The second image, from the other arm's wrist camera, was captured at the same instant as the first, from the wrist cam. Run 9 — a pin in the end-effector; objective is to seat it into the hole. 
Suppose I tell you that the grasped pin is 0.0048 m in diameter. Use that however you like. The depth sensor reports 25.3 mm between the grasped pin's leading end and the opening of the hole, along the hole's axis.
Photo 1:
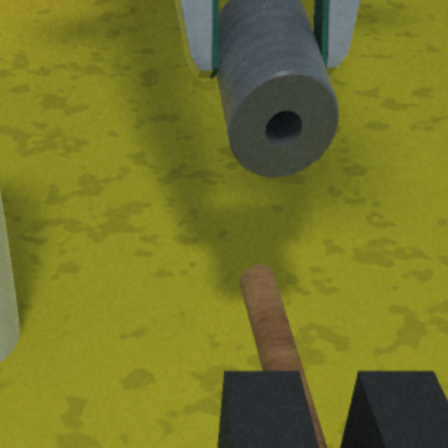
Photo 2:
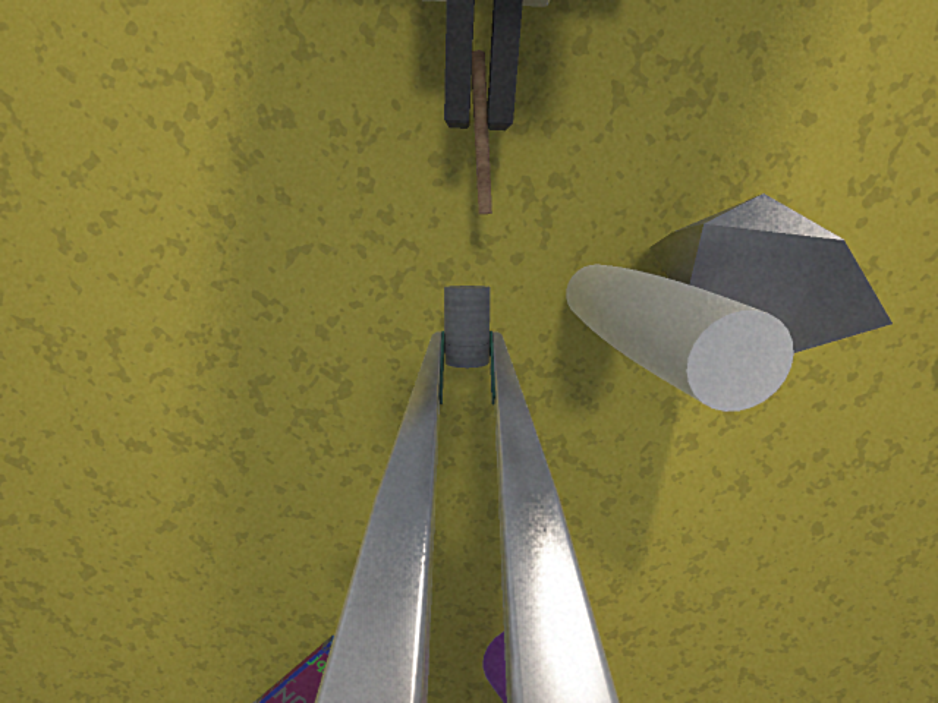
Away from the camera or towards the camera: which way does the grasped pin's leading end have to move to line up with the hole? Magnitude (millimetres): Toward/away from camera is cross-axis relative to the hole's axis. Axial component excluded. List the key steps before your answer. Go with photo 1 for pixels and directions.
Photo 1: leading end at (256, 278), hole at (283, 128)
Photo 2: leading end at (485, 213), hole at (467, 286)
Let g be the gap along the axis, d the offset away from photo 1's camera, and s the offset to the right in photo 1
s ≈ -8.3 mm
In photo 1 it looks 16.3 mm out along the axis: 0.53 g + 0.85 d + 0.05 s = 16.3
In photo 2 it looks 25.6 mm out along the axis: 1.0 g + 0.05 d - 0.02 s = 25.6
Solving: g = 25.2 mm, d = 3.9 mm
So: 3.9 mm towards

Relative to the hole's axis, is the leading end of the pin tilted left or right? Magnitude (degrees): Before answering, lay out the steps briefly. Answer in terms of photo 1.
Leading end at (256, 278)
10 mm back along its center line: (271, 330)
If it were straight, that would be at (266, 330)
The difference has a component of 4.5 px right
At about 7.95 px/mm, that's 4.5 / 7.95 = 0.6 mm
Its back end leans asin(0.6 / 10) = 3° that way, so its leading end points left
So: 3° left

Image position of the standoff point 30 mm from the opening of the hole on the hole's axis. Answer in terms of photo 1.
(319, 260)

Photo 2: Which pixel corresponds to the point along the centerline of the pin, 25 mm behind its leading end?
(481, 137)

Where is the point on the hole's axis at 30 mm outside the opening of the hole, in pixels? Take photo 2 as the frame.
(467, 196)

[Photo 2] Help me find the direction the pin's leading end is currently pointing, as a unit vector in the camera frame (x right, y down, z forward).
[0.06, 0.98, 0.20]

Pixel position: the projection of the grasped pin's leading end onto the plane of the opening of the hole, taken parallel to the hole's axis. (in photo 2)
(484, 285)

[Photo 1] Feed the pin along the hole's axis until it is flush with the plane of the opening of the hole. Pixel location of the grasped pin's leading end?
(235, 170)
